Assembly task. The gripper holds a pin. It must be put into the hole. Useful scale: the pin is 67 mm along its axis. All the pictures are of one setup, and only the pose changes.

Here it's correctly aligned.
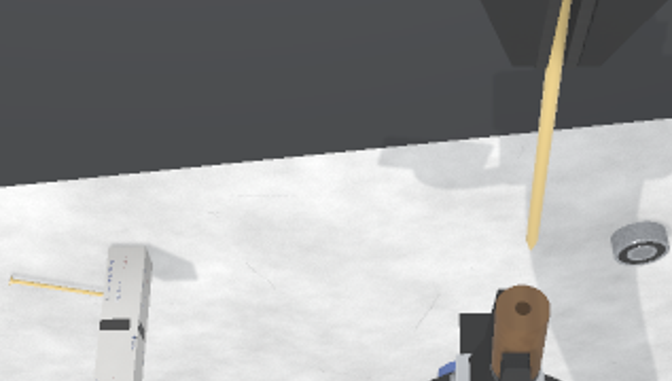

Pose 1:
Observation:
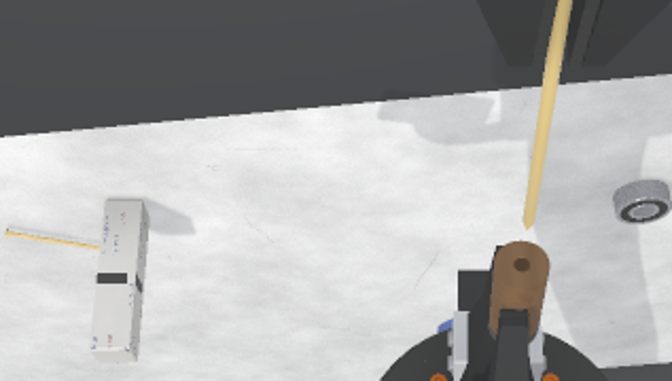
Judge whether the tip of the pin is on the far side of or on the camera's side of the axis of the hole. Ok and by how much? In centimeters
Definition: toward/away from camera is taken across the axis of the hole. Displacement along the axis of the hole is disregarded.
0.0 cm
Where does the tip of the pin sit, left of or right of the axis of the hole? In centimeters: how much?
0.0 cm
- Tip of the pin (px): [527, 229]
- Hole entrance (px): [522, 264]
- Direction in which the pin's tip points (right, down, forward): [-0.02, 0.48, 0.88]

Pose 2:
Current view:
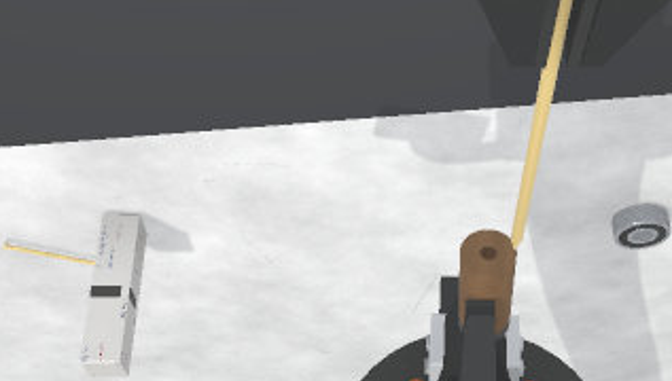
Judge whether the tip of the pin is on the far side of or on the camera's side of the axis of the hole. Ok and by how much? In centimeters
Camera's side, 0.5 cm
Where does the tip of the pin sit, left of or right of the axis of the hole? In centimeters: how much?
Right, 0.5 cm
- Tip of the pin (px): [514, 248]
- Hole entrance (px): [488, 252]
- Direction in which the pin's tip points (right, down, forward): [-0.07, 0.56, 0.83]

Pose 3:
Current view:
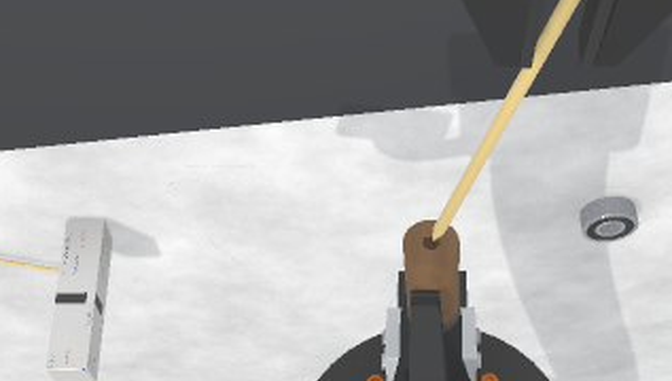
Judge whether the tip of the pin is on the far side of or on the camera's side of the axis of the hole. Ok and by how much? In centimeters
Camera's side, 0.7 cm
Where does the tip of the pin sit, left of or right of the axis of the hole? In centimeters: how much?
0.0 cm
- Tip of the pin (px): [433, 239]
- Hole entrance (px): [431, 242]
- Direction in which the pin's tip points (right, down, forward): [-0.34, 0.52, 0.78]
